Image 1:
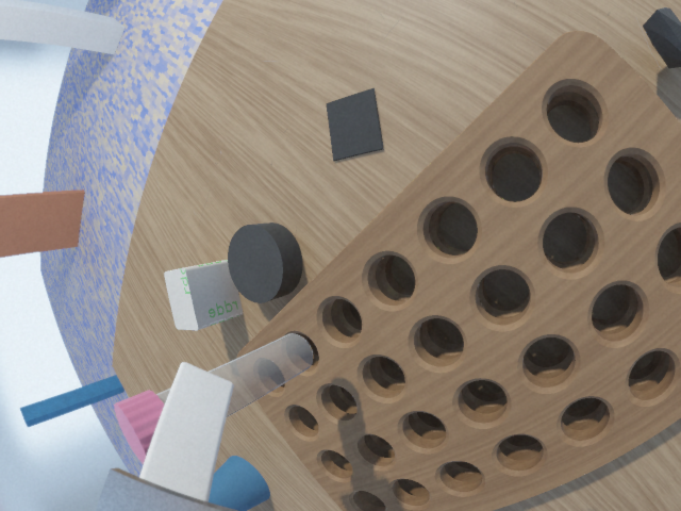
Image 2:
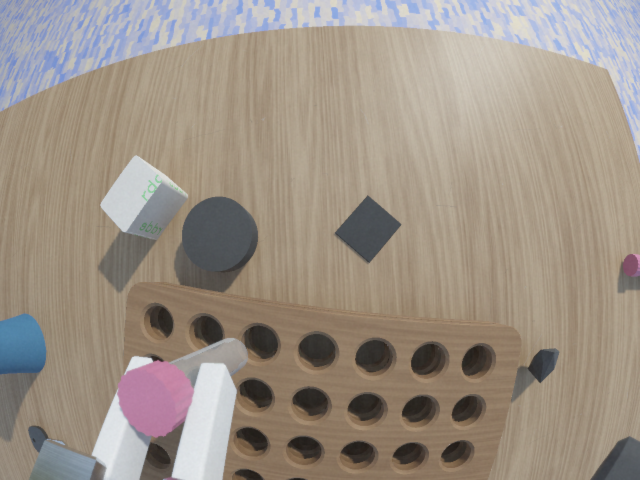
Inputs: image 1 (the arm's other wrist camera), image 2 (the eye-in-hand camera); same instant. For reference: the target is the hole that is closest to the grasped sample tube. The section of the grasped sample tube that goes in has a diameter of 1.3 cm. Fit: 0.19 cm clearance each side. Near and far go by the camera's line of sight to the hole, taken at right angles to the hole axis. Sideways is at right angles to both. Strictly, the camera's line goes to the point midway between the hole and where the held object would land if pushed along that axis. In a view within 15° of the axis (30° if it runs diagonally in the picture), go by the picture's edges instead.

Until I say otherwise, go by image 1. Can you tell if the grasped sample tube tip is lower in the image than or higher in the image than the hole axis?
Lower
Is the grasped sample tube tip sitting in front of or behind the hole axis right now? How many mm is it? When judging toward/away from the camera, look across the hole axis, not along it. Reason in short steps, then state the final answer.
Image 1: tip at (299, 351), hole at (339, 322)
Image 2: tip at (232, 353), hole at (258, 344)
Let g be the gap along the axis, d the offset away from image 1's camera, and s the offset downward in image 1
s ≈ 1.7 mm
In image 1 it looks 16.1 mm out along the axis: 0.6 g + 0.8 d - 0.01 s = 16.1
In image 2 it looks -4.4 mm across the axis (right is positive): -0.86 d + 0.51 s = -4.4
Solving: g = 18.7 mm, d = 6.1 mm
Answer: Behind, 6.1 mm
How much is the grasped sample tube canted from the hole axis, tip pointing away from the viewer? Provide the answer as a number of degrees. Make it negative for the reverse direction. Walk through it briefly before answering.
If it were straight, the grasped sample tube would be seen about 45° from end-on
It's seen about 48° from end-on
Its rear end leans 48 - 45 = 3° away from the viewer, so its tip points toward the viewer
Answer: -3
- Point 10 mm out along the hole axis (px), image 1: (323, 331)
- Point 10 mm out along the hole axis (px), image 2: (253, 349)
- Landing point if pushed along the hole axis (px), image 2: (244, 344)
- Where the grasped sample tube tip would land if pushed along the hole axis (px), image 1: (330, 333)
